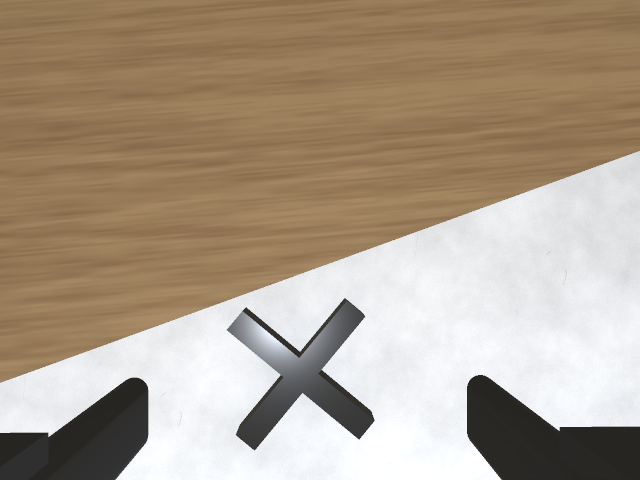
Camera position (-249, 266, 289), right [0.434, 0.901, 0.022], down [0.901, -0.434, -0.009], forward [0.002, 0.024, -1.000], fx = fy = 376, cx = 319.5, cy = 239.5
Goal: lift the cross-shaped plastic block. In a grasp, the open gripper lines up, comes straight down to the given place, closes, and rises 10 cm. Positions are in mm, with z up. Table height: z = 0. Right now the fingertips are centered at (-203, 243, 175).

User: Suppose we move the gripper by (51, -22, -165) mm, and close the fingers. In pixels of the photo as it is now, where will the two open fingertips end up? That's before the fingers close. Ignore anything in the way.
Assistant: (248, 386) and (378, 385)

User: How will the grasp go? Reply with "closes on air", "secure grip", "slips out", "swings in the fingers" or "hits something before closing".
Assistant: secure grip
